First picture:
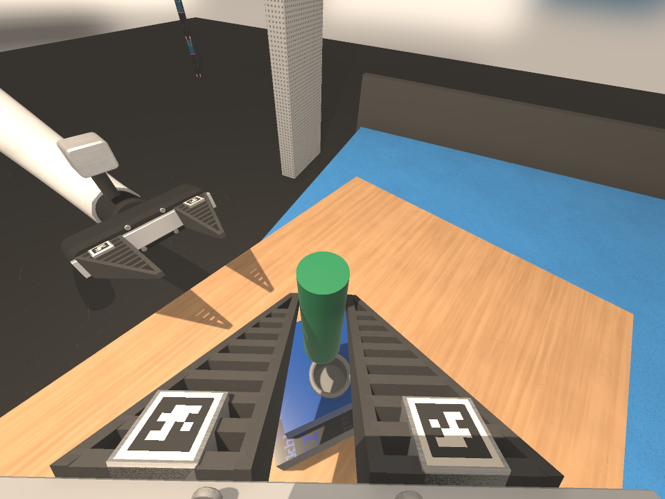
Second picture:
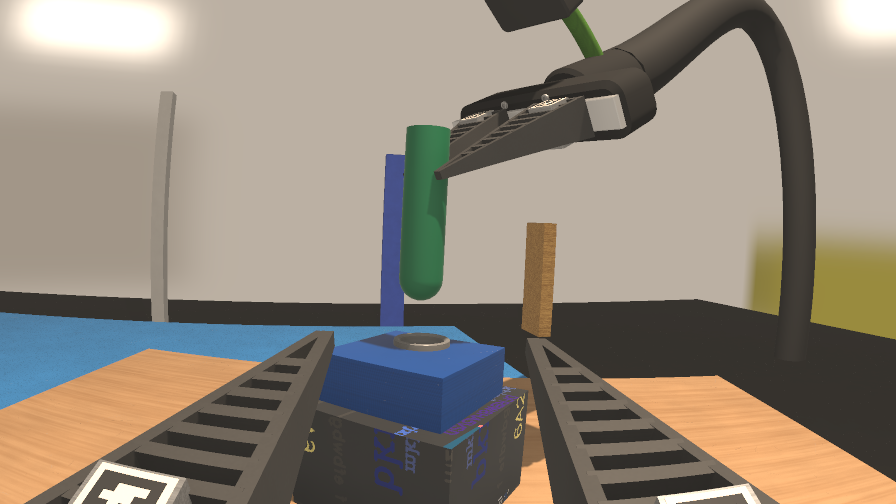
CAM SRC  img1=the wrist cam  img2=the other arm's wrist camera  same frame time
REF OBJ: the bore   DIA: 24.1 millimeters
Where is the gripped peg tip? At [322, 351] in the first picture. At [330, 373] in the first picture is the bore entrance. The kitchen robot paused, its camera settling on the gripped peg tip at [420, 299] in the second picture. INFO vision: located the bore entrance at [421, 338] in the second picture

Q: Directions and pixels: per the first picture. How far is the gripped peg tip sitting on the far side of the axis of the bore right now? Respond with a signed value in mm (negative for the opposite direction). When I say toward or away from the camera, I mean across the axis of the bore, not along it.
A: 6.3
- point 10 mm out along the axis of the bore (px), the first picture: [331, 368]
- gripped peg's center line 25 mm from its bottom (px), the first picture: [322, 335]
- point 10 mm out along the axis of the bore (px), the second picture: [422, 320]
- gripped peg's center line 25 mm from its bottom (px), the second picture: [422, 251]
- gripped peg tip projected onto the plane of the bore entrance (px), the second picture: [418, 342]
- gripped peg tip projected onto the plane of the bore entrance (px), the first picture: [321, 363]
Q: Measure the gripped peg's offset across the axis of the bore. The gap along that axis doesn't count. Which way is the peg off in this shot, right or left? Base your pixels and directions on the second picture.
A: It's off to the left.
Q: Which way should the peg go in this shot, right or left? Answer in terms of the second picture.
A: It should go right.
